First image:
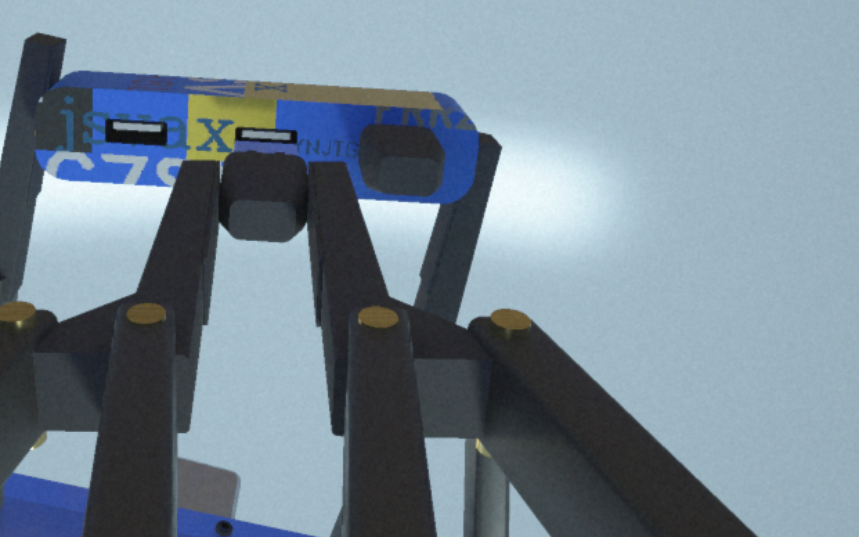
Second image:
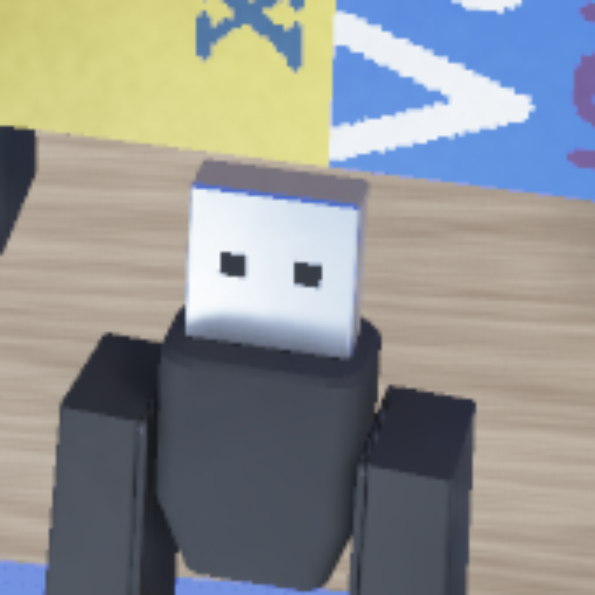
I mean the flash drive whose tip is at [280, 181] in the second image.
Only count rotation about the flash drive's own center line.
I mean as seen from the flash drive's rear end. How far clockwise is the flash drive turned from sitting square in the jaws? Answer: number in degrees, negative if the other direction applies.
3
